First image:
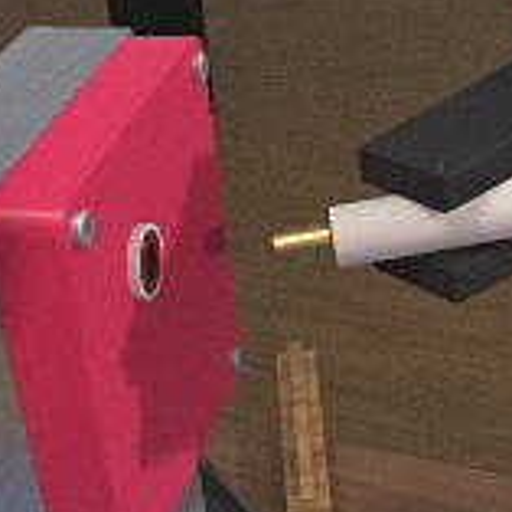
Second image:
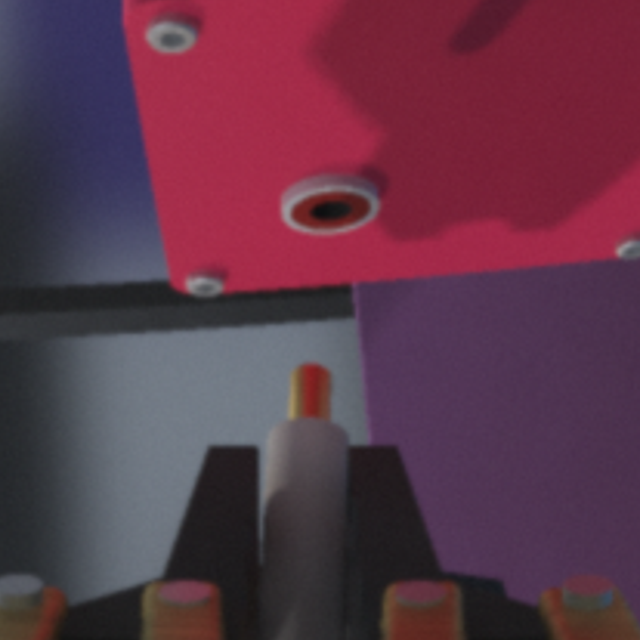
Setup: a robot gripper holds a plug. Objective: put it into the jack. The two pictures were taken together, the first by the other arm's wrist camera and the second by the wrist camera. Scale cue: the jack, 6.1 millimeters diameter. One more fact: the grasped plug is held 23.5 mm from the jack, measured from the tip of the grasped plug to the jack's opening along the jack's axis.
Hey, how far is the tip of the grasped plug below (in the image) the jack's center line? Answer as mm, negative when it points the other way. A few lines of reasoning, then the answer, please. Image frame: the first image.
Tip at [272, 248], jack at [150, 262]
Gap along the axis ≈ 23.5 mm
Pushed straight in, it lands at [144, 243]
Its miss has a component of 18.8 px toward the top of the picture
Scale that way ≈ 5.67 px/mm
Offset = 18.8 / 5.67 = 3.3 mm
Answer: -3.3

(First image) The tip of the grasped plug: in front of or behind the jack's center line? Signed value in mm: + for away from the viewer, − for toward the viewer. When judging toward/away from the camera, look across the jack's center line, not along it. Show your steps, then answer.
The first image: tip at [272, 248], jack at [150, 262]
The second image: tip at [311, 370], jack at [330, 210]
Let g be the gap along the axis, d the offset away from the first image's camera, and s the offset downward in the first image
s ≈ -3.3 mm
In the first image it looks 20.9 mm out along the axis: 0.94 g + 0.34 d = 20.9
In the second image it looks 21.3 mm out along the axis: 0.88 g - 0.39 d + 0.26 s = 21.3
Solving: g = 23.6 mm, d = -3.7 mm
Answer: -3.7

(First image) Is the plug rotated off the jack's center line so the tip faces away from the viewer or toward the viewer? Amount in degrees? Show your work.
If it were straight, the plug would be seen about 75° from end-on
It's seen about 84° from end-on
Its back end leans 84 - 75 = 9° away from the viewer, so its tip points toward the viewer
Answer: toward, 9 degrees

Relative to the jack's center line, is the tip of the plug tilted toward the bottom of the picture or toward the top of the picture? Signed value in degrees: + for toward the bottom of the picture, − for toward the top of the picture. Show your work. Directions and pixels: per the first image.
Tip at [272, 248]
30 mm back along its center line: [444, 218]
If it were straight, that would be at [444, 256]
The difference has a component of 38.8 px toward the top of the picture
At about 5.99 px/mm, that's 38.8 / 5.99 = 6.5 mm
Its back end leans asin(6.5 / 30) = 13° that way, so its tip points toward the bottom of the picture
Answer: +13
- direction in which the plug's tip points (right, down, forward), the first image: [-0.98, 0.16, 0.12]
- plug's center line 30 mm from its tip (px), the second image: [303, 568]
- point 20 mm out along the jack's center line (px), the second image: [344, 339]
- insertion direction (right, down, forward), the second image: [-0.08, -0.78, 0.62]
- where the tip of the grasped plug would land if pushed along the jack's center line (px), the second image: [297, 218]
